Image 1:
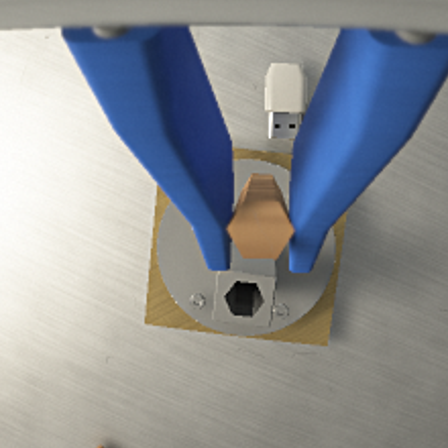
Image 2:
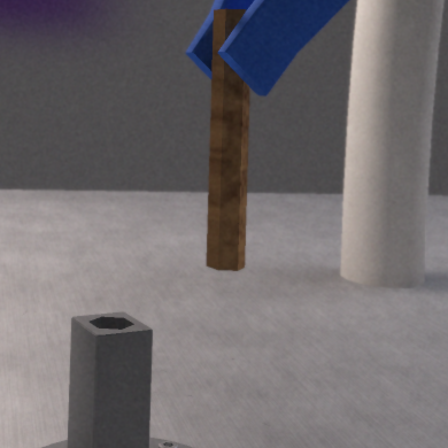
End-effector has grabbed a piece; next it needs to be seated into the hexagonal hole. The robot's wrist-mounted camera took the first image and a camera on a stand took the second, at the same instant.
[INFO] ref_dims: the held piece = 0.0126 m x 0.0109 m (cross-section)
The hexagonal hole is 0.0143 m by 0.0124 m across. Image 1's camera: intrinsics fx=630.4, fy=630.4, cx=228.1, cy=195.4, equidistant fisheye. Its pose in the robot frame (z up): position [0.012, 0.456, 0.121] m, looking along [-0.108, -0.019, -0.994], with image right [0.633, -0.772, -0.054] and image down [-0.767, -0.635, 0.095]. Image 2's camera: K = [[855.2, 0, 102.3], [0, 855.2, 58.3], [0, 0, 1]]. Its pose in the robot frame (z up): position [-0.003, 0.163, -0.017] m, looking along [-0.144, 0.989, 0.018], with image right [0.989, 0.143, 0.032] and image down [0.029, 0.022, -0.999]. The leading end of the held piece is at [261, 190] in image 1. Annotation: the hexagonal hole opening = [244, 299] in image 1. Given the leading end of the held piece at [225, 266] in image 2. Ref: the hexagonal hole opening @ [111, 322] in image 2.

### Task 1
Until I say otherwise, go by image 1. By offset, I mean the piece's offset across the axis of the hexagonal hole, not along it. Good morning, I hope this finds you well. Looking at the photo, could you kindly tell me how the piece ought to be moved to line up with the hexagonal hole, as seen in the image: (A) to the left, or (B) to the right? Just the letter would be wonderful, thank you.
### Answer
A

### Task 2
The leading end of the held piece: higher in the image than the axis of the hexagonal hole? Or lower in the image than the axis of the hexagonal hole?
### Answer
Higher

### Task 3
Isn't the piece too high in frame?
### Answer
Yes

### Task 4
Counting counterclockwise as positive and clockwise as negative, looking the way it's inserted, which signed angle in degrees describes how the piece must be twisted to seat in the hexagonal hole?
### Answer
-5°

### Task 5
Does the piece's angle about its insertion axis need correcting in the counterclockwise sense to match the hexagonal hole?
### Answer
No.
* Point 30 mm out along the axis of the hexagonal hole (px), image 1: [241, 324]
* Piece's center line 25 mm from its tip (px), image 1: [261, 198]
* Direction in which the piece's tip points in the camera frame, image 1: [0.05, -0.10, 0.99]
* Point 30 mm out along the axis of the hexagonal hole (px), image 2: [114, 224]
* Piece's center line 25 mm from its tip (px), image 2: [227, 189]
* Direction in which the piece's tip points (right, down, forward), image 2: [-0.03, 1.00, -0.02]
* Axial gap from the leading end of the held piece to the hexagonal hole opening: 15 mm
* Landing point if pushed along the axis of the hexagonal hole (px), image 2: [224, 312]
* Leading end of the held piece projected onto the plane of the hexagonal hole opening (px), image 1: [261, 187]
